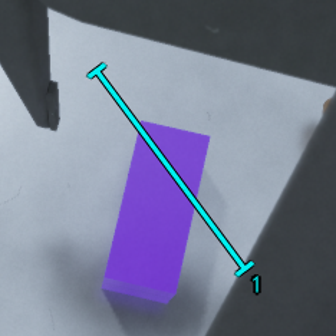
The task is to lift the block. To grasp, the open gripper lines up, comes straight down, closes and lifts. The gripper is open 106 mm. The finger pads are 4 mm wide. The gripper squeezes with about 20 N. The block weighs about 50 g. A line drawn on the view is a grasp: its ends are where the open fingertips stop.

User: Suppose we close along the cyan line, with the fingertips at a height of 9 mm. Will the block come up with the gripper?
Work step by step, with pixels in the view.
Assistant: Open fingertips: (96, 70) and (244, 268)
Way in: clear.
The fingers overlap it by 21 mm from their tips.
They meet a corner or a slope.
That's too steep for friction to hold.
Answer: No
